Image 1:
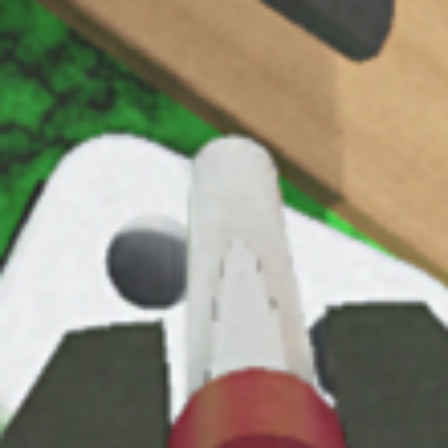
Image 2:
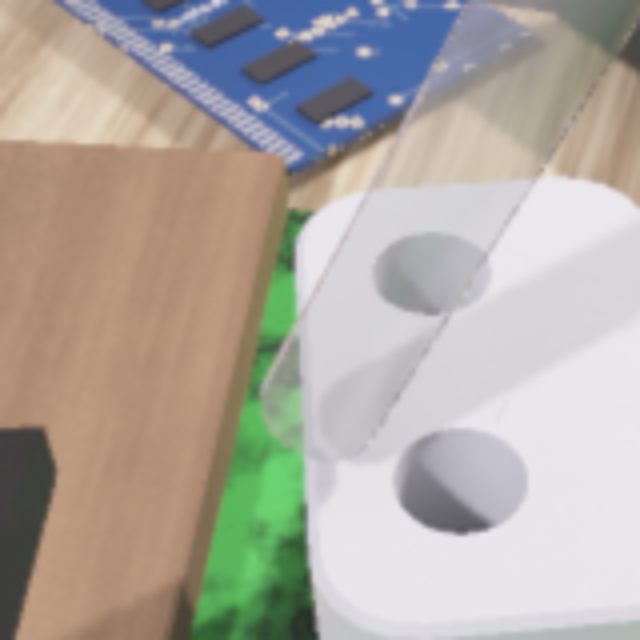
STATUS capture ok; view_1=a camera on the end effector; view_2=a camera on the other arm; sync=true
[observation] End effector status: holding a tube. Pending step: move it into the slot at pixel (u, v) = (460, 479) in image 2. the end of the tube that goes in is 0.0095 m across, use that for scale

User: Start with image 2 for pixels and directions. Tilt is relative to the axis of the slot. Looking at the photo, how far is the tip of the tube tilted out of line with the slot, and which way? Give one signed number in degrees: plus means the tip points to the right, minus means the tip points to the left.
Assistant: -25.5°
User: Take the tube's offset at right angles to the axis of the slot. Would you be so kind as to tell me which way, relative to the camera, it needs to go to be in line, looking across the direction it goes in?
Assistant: Toward the camera
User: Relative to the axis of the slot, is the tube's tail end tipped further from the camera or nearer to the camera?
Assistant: further
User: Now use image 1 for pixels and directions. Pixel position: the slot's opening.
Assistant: (154, 262)
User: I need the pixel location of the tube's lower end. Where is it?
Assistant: (232, 178)
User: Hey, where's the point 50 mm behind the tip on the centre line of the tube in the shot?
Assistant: (244, 313)
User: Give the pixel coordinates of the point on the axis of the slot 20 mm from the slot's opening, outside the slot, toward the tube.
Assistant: (185, 234)
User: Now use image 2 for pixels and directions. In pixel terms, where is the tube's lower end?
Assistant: (314, 418)
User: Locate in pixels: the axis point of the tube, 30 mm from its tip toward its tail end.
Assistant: (484, 127)
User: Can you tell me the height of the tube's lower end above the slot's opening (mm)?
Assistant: 5 mm
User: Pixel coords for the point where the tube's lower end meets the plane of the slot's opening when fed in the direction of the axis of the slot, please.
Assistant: (318, 455)
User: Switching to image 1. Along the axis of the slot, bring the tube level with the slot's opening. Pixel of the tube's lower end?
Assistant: (224, 186)
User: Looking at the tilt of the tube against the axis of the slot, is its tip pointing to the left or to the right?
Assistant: right
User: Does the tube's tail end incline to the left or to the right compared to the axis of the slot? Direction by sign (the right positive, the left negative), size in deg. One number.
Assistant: -9.4
